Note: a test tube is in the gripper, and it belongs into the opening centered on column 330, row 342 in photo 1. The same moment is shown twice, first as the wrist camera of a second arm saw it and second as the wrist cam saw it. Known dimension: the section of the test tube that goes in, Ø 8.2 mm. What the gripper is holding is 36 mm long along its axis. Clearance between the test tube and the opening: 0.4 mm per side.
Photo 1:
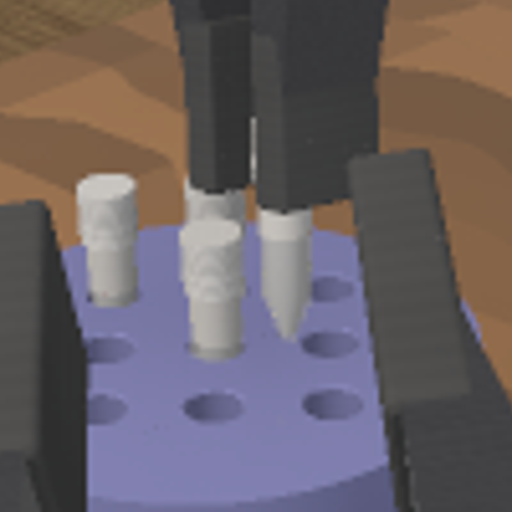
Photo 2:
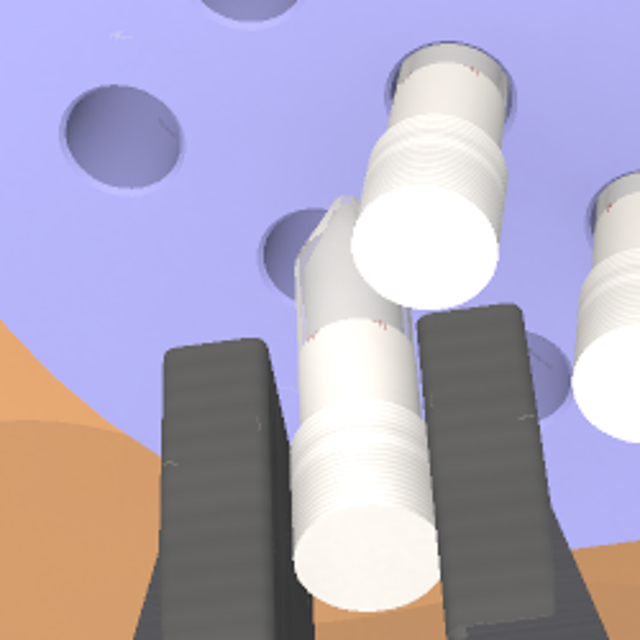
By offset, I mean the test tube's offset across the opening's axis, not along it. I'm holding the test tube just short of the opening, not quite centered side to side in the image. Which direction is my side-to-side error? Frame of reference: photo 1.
Leftward.
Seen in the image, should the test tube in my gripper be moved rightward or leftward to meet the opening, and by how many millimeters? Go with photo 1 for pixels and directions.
Rightward, 6.6 mm
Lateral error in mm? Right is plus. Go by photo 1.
-6.6 mm
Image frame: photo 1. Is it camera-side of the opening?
Yes.
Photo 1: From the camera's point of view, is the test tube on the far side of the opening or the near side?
The near side
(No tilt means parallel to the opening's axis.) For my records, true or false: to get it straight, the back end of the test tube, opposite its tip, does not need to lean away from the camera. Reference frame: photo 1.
True
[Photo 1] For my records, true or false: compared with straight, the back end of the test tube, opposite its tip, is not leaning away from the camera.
False
